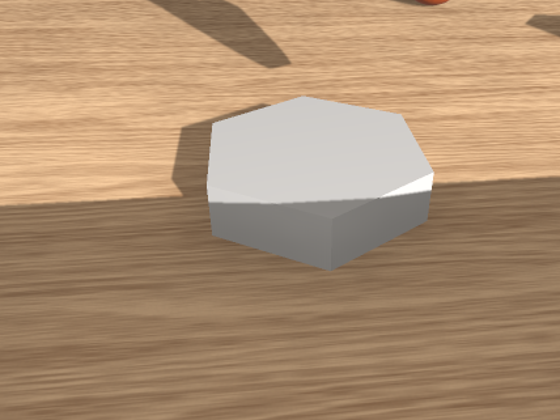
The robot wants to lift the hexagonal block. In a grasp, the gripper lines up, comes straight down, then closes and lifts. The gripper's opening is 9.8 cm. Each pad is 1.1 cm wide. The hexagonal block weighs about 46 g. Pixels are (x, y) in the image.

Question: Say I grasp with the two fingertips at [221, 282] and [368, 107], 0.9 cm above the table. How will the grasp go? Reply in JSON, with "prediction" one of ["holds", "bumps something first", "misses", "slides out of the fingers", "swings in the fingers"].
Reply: {"prediction": "holds"}
